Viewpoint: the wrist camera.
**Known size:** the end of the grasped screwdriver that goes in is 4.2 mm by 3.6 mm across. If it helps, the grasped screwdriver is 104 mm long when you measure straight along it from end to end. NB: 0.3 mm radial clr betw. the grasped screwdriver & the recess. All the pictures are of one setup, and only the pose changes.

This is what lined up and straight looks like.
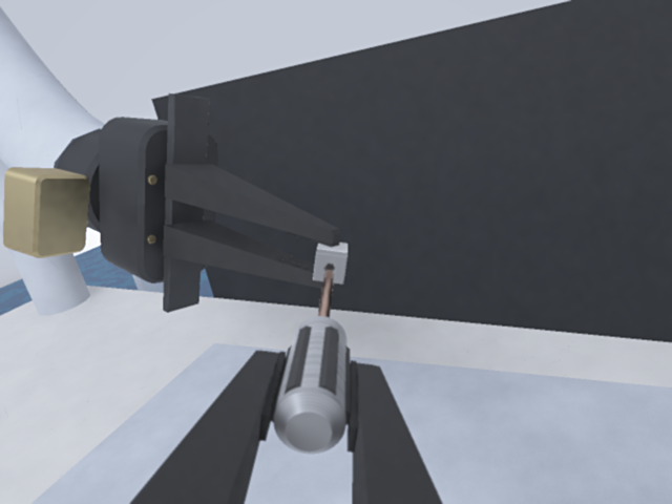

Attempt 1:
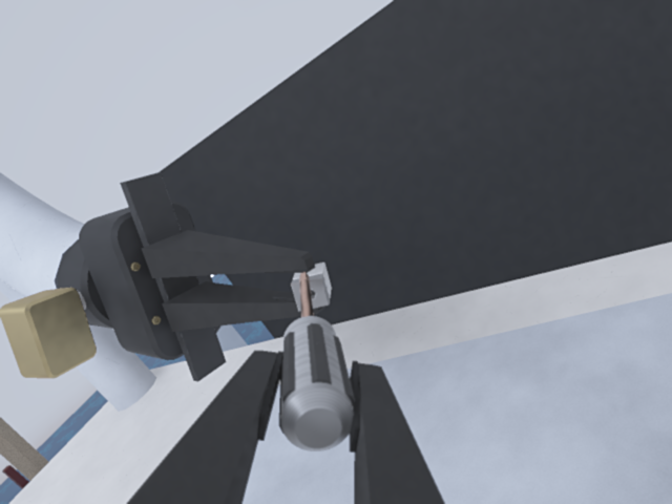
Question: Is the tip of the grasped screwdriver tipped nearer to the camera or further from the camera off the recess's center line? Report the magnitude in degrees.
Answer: further, 3 degrees
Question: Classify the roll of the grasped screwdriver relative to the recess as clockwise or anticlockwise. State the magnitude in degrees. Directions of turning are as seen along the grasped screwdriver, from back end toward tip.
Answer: 0 degrees
